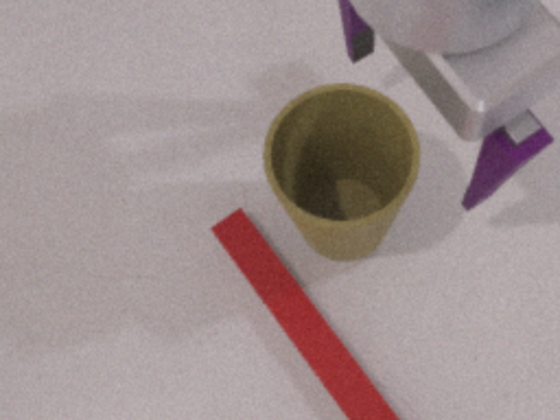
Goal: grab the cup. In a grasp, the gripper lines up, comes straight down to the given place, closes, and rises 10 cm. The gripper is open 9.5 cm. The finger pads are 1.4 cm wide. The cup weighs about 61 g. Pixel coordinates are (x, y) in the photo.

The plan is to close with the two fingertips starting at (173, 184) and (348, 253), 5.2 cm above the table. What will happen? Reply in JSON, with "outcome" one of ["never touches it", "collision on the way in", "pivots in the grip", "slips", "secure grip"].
{"outcome": "collision on the way in"}
